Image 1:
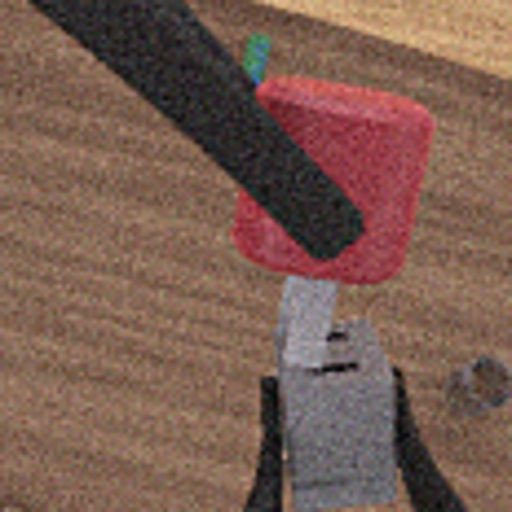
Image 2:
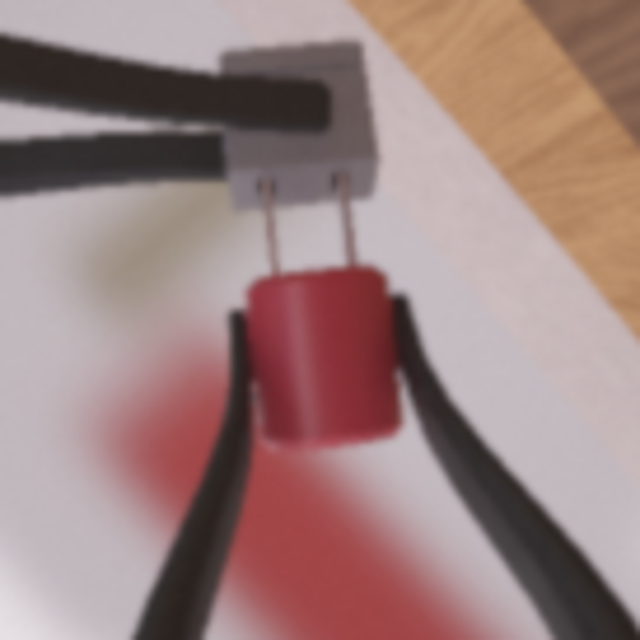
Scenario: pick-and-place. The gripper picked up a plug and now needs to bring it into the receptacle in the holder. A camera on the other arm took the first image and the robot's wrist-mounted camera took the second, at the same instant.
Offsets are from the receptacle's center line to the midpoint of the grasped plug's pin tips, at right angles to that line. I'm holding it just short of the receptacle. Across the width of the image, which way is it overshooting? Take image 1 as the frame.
To the left.
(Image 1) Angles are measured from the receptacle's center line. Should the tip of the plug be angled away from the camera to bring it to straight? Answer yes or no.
yes
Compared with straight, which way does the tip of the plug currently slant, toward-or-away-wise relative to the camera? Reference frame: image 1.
Toward the camera
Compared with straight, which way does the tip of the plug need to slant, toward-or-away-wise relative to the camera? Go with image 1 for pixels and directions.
Away from the camera
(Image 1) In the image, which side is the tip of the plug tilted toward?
Left
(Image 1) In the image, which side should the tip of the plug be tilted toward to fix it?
Right
